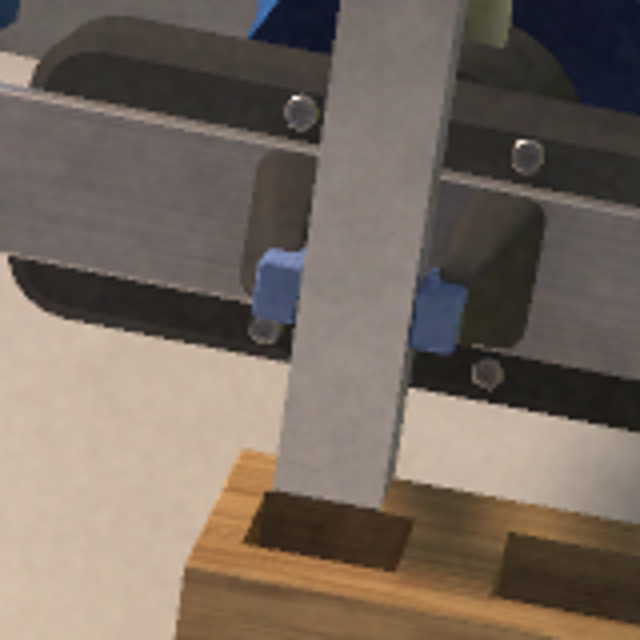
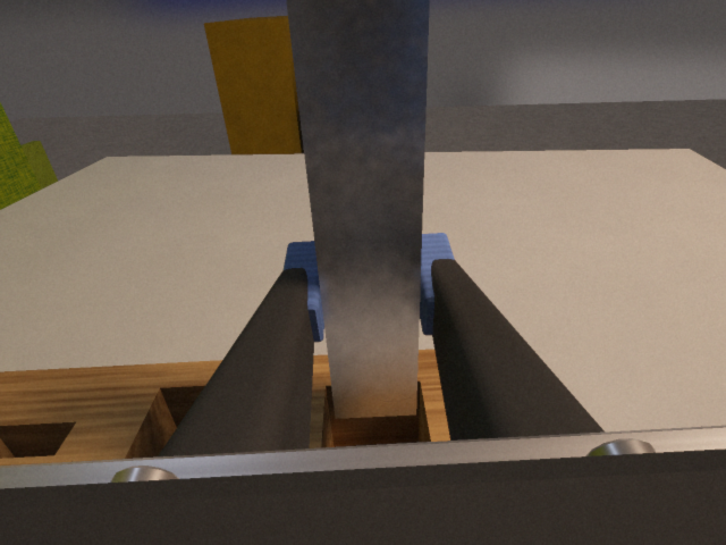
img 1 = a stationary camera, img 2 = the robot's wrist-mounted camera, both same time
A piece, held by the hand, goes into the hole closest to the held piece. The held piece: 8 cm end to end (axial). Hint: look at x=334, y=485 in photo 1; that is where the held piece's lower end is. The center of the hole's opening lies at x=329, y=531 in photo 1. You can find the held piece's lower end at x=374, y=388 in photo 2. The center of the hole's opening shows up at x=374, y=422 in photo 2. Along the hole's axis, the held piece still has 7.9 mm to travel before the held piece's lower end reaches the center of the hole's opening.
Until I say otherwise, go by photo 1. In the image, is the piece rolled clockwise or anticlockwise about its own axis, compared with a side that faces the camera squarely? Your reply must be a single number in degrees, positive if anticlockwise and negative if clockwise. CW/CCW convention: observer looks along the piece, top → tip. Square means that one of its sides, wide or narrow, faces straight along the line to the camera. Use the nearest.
-5.3

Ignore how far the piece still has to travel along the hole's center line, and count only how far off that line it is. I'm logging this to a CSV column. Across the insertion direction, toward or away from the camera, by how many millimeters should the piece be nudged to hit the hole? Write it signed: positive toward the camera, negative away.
-2

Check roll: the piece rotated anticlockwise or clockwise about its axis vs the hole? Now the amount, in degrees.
0.0 deg
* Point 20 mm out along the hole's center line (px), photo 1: x=350, y=399
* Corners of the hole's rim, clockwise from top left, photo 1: x=266, y=490, x=415, y=518, x=395, y=573, x=241, y=543
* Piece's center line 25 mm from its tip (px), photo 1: x=358, y=317
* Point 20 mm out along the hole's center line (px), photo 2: x=371, y=351
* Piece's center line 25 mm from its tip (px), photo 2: x=369, y=288
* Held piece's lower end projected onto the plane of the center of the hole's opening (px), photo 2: x=375, y=413
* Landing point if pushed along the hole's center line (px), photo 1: x=326, y=536

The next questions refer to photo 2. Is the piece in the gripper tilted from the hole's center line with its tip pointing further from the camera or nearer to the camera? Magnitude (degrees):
0.0 deg
